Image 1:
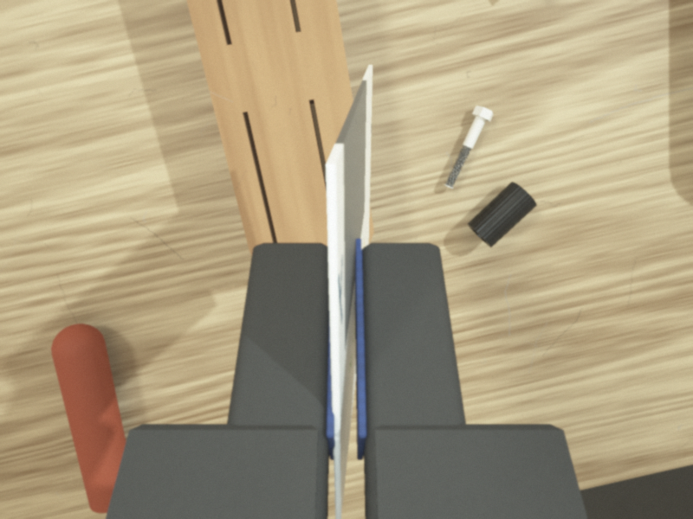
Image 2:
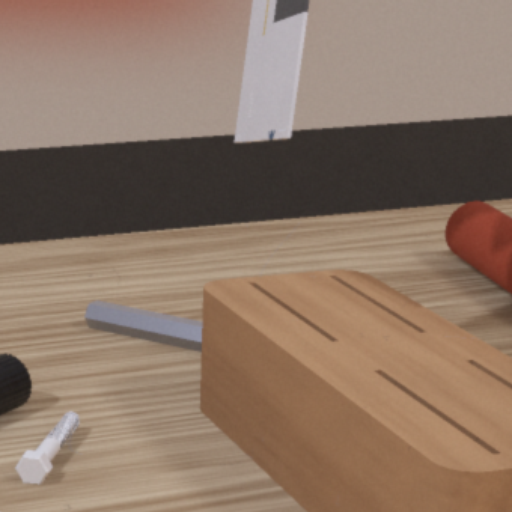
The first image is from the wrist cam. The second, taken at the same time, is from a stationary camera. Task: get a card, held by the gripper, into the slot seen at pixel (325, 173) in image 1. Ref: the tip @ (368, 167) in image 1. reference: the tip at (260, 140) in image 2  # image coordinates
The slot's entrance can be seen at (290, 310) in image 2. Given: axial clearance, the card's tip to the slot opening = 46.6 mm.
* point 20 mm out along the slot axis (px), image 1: (326, 179)
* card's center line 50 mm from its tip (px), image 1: (356, 247)
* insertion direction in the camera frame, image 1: [-0.06, -0.28, 0.96]
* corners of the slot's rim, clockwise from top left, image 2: (248, 283), (254, 282), (338, 340), (331, 341)
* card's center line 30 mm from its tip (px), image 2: (276, 18)
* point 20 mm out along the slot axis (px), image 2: (294, 236)
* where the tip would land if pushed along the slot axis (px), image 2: (253, 319)
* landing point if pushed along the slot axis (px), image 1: (355, 156)
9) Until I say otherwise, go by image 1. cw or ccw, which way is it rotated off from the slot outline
cw
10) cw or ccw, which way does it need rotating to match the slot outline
ccw
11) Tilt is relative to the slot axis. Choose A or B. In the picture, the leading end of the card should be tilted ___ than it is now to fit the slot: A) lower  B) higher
A
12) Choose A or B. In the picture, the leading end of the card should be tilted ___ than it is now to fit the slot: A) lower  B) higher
A
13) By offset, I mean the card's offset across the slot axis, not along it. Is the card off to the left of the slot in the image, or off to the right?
It's off to the right.
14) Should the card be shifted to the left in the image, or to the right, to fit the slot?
It should be shifted to the left.
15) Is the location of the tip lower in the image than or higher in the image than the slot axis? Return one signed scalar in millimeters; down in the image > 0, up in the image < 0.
-7
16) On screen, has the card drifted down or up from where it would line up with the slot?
Up
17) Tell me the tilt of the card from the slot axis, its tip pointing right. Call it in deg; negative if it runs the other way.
8
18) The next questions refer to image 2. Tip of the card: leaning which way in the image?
Left
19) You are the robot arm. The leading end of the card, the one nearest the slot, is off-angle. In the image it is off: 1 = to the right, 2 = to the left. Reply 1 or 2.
2
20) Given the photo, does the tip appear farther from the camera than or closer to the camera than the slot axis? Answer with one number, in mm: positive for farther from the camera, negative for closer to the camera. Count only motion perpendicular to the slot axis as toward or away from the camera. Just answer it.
-9
